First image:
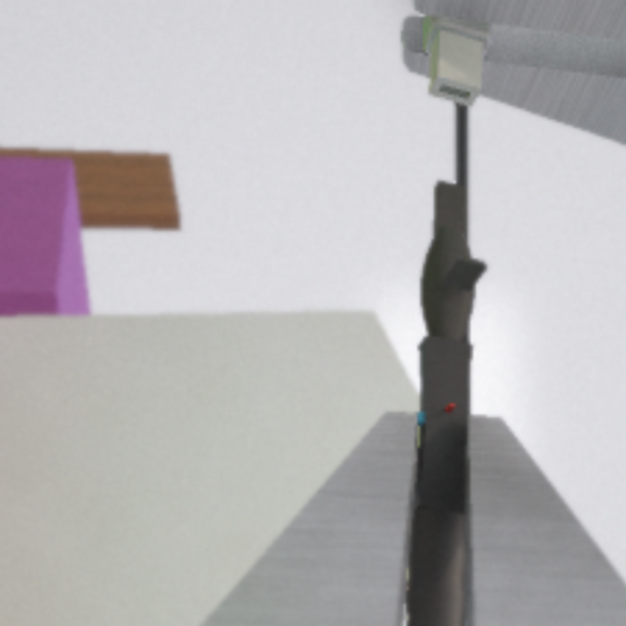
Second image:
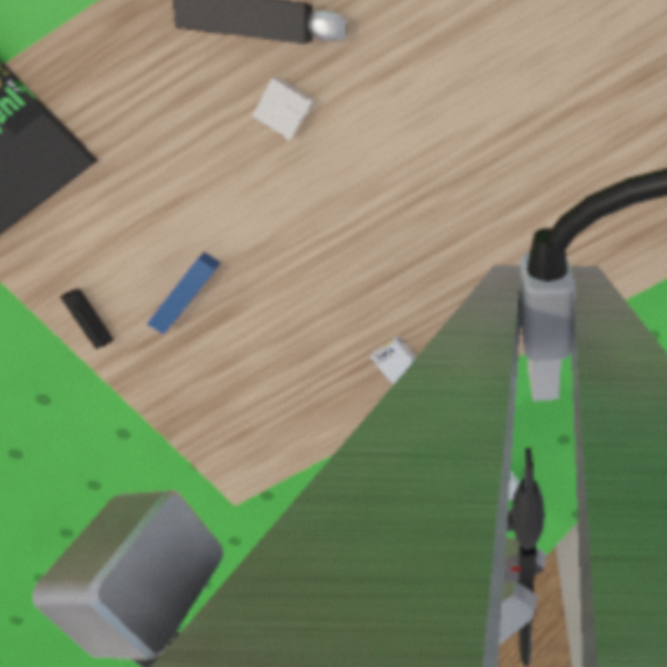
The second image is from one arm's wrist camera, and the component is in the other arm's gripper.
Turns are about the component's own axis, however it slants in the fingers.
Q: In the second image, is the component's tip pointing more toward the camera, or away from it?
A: toward
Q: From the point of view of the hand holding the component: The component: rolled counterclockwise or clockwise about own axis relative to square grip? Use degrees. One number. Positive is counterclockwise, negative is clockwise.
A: -19
